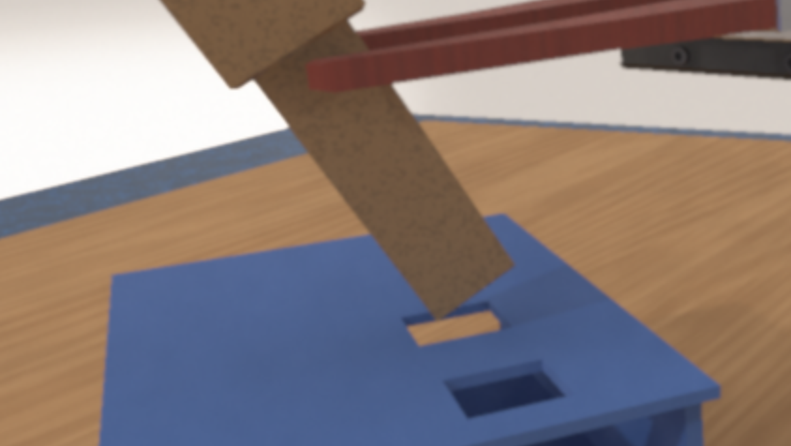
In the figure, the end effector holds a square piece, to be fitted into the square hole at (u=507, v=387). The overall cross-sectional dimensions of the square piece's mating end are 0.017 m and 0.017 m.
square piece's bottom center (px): (462,275)
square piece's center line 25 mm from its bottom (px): (389,174)
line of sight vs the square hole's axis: 67°
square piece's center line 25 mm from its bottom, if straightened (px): (448,143)
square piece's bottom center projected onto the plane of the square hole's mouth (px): (468,330)
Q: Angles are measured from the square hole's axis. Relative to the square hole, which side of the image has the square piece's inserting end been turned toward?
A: Right
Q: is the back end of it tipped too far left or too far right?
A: left
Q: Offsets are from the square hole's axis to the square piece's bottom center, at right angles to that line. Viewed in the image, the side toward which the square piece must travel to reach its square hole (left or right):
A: Right
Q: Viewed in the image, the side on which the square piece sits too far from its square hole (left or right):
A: Left
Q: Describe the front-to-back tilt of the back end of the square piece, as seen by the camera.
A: Leaning toward the camera
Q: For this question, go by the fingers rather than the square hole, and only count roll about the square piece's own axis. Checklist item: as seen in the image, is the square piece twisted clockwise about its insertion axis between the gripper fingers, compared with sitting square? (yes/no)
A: Yes
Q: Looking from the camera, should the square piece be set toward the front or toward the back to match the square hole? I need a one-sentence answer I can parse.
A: It should be set toward the front.
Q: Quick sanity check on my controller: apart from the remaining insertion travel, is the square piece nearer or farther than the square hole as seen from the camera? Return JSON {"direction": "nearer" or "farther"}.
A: {"direction": "farther"}
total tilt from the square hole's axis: 30°
